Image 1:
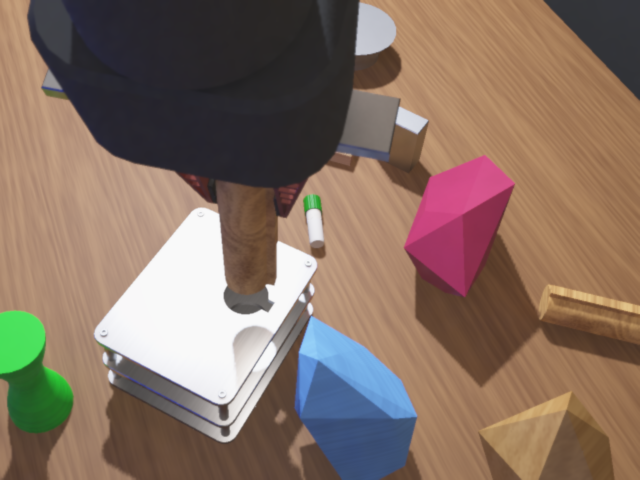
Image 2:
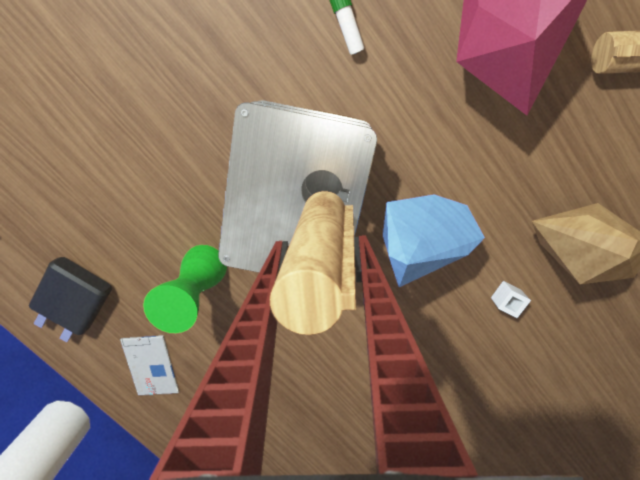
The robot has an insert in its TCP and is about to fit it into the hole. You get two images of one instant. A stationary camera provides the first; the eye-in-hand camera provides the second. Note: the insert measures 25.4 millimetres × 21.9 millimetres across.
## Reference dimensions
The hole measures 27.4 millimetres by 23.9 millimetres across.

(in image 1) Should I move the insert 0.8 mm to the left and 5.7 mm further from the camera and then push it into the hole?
No. Roll the insert 15.7° clockwise, as seen from its rear end. Then make that move, and guide it straight in.

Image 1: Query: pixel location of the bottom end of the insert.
[247, 276]

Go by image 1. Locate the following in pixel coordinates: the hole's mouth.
[246, 295]

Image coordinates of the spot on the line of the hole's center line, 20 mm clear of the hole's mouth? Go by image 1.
[245, 273]

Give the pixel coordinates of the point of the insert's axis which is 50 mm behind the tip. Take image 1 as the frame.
[243, 210]

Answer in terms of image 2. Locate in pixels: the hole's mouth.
[322, 190]

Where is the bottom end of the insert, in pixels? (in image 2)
[324, 211]

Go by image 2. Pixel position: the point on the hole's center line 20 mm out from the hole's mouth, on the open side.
[320, 199]

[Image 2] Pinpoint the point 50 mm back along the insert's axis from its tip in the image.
[317, 247]

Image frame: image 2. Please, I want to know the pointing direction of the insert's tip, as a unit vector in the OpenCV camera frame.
[0.07, -0.35, 0.94]

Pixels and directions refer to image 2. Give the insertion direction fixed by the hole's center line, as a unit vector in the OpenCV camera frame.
[0.05, -0.34, 0.94]

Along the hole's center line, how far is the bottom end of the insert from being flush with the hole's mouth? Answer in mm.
25.6 mm

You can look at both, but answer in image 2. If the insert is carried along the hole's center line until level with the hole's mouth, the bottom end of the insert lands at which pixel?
[326, 199]

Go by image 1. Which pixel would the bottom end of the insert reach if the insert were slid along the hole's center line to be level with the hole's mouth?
[247, 304]

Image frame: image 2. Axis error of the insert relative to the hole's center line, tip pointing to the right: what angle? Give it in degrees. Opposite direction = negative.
1.0
